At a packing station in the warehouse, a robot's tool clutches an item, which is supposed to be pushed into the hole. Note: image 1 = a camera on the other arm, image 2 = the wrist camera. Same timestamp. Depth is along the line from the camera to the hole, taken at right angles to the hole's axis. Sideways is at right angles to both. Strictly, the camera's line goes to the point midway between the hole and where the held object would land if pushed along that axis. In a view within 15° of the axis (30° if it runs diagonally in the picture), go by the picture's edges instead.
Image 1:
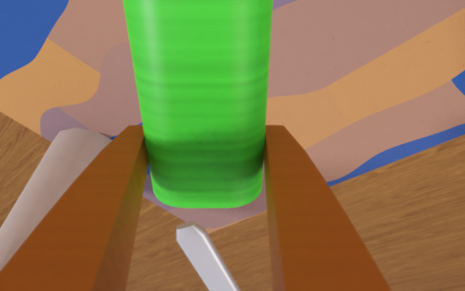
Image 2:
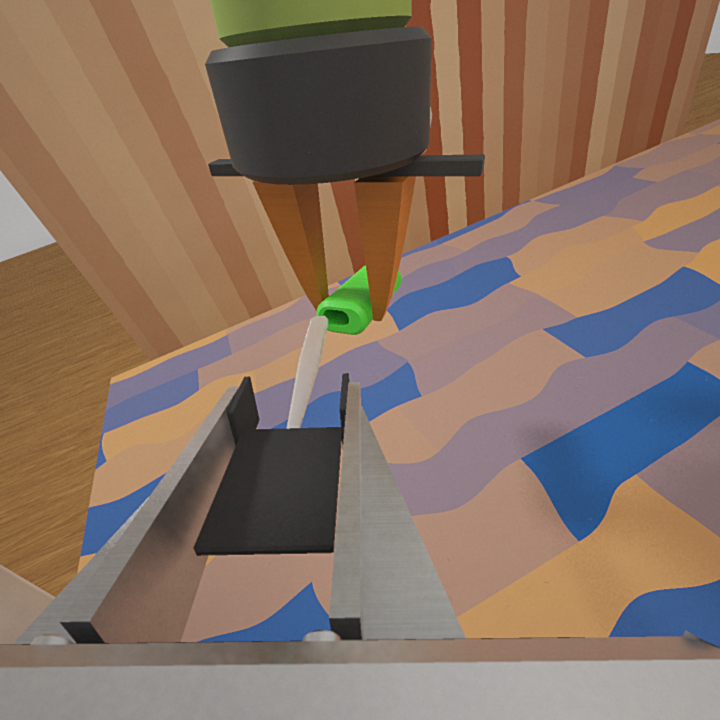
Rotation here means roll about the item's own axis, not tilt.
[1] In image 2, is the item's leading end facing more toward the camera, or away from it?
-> away
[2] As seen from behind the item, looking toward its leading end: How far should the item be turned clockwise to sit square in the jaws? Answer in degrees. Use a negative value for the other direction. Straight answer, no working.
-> 0
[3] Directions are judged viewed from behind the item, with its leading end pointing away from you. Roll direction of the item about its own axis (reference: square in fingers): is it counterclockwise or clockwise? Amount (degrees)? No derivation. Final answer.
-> 0°
